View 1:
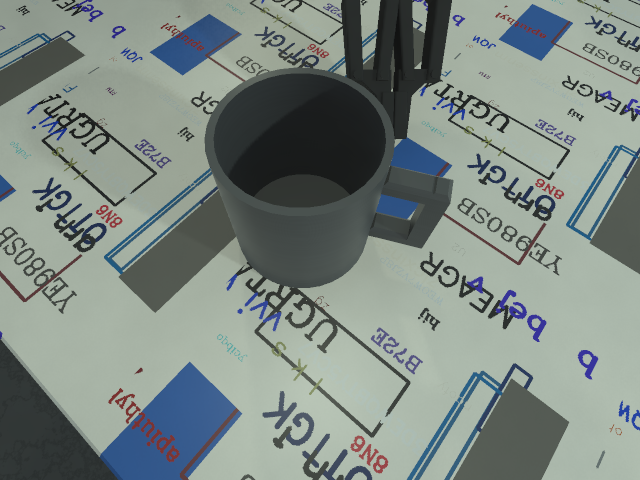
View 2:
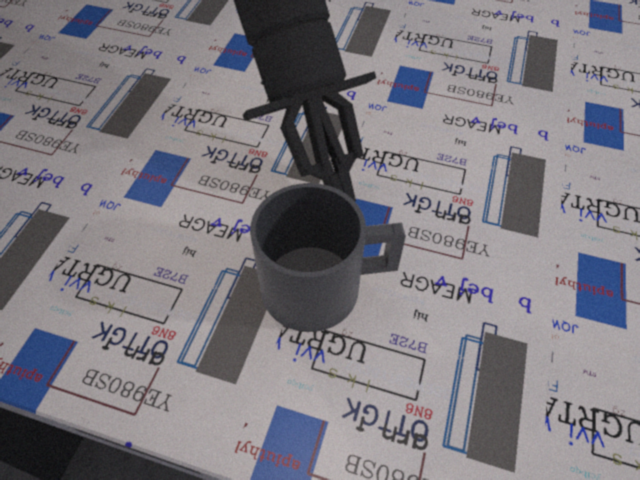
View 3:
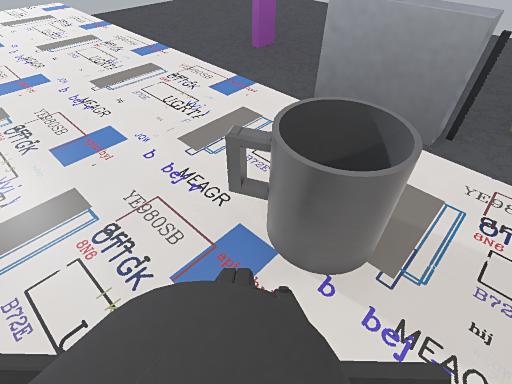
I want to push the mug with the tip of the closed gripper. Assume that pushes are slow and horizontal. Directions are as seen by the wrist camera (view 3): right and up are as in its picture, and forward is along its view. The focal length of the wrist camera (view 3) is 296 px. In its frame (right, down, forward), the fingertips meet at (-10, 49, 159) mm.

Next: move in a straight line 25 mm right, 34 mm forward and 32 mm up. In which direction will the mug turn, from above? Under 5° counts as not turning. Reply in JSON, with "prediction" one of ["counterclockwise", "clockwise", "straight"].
{"prediction": "clockwise"}
